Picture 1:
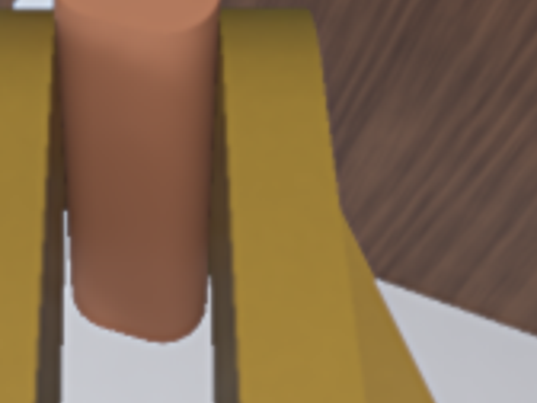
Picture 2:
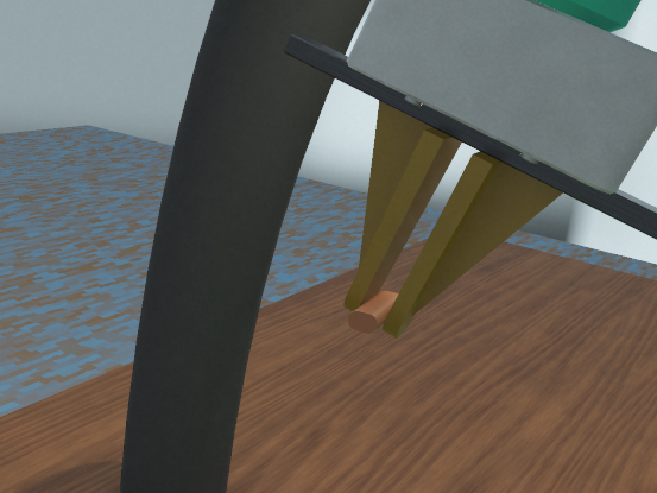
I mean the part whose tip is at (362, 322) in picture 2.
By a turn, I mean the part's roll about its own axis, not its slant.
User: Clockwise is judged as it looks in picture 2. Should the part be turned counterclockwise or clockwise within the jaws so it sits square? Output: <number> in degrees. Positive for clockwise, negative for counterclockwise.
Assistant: 17
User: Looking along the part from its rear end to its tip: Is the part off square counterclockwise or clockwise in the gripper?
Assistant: clockwise
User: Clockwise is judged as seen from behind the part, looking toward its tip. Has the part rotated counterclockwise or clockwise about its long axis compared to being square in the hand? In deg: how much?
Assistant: clockwise, 17°
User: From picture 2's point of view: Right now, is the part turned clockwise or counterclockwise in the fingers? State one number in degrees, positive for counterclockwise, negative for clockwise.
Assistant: 17
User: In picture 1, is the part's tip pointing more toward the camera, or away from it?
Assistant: away
